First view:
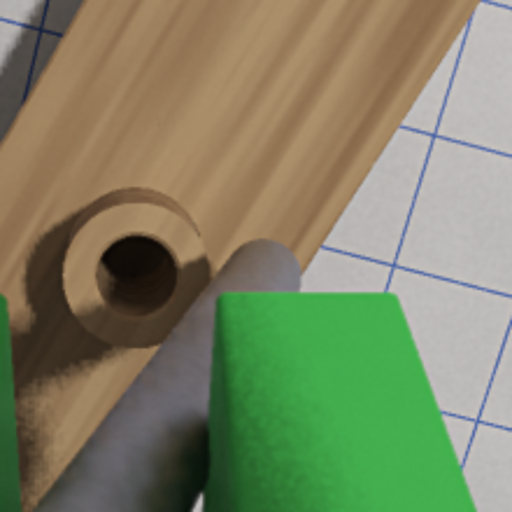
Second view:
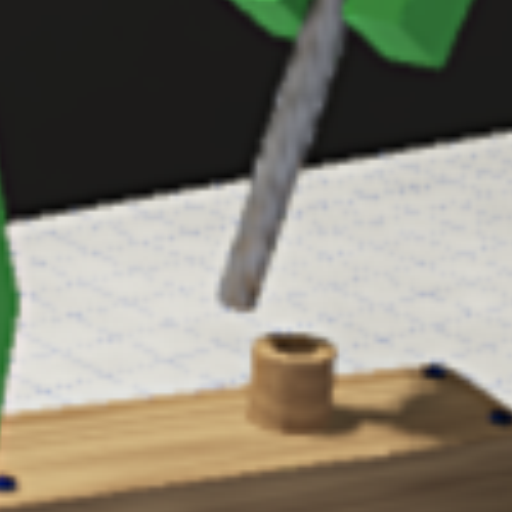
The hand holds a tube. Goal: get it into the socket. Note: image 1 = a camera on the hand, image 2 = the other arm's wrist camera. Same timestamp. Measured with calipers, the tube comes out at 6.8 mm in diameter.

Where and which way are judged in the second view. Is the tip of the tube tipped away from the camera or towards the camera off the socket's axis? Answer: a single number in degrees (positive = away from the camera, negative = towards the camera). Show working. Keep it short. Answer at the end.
If it were straight, the tube would be seen about 71° from end-on
It's seen about 66° from end-on
Its rear end leans 71 - 66 = 5° towards the camera, so its tip points away from the camera
Answer: 5
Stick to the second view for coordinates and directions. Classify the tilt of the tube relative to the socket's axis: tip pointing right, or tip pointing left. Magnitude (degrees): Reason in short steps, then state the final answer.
Tip at (235, 301)
30 mm back along its center line: (291, 129)
If it were straight, that would be at (250, 116)
The difference has a component of 41.7 px right
At about 6.55 px/mm, that's 41.7 / 6.55 = 6.4 mm
Its rear end leans asin(6.4 / 30) = 12° that way, so its tip points left
Answer: 12° left
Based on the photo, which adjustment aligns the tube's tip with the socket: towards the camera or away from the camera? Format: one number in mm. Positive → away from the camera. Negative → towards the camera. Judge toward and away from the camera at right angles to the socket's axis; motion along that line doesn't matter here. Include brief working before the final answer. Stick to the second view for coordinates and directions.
Tip at (235, 301), socket at (294, 346)
Gap along the axis ≈ 4.9 mm
Pushed straight in, it lands at (233, 331)
Its miss has a component of 10.7 px away from the camera
Scale that way ≈ 2.19 px/mm
Offset = 10.7 / 2.19 = 4.9 mm
Answer: -4.9
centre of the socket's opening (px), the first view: (136, 276)
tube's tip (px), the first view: (262, 277)
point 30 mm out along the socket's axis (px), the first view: (143, 350)
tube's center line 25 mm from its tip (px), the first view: (217, 349)
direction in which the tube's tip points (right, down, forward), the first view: [0.23, -0.29, 0.93]
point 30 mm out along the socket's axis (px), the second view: (311, 161)
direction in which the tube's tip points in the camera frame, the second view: [-0.31, 0.90, 0.31]
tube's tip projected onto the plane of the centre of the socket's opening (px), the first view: (257, 268)
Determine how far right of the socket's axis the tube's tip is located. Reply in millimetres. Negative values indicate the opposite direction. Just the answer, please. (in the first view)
10.9
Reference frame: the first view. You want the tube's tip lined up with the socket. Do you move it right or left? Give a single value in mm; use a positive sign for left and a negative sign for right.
10.9
